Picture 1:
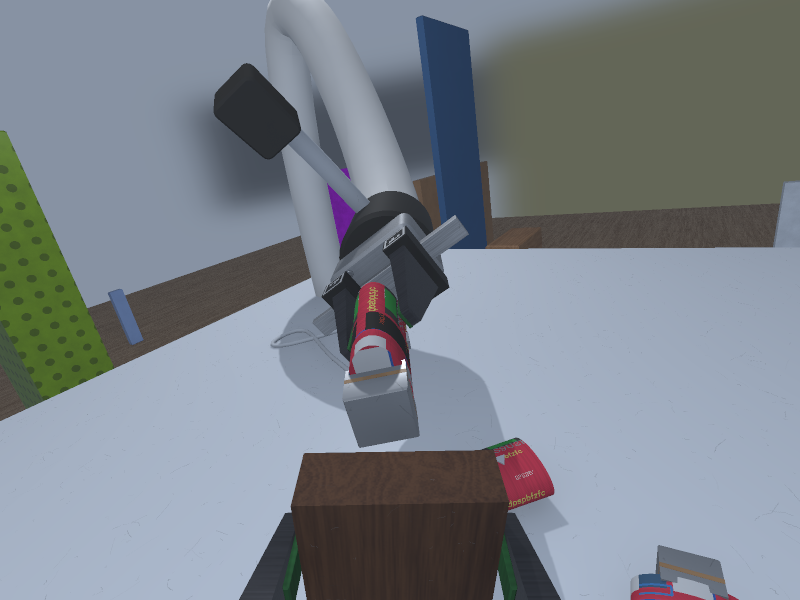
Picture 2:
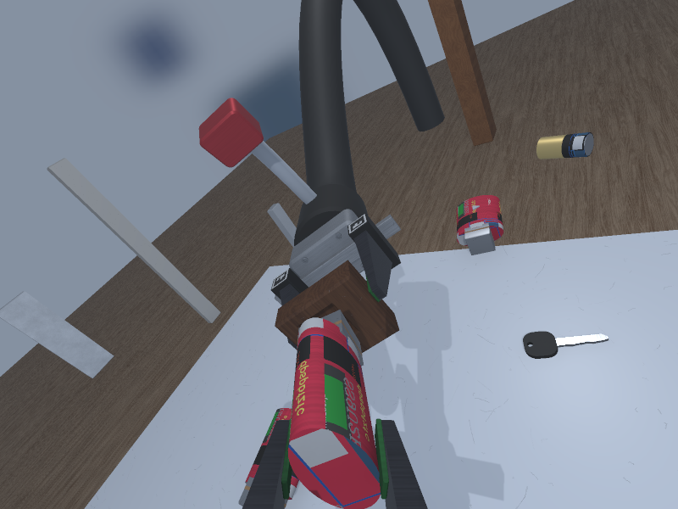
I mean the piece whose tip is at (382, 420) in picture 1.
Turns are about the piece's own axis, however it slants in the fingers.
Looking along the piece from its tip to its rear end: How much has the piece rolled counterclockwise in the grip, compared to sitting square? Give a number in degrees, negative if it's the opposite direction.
-27
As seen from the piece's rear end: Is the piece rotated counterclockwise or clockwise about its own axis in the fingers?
counterclockwise
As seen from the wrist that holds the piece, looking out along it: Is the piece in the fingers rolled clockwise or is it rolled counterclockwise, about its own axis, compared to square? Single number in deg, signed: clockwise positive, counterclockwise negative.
-27
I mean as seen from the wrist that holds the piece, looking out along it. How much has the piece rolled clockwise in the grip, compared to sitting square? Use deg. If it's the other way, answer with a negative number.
-27
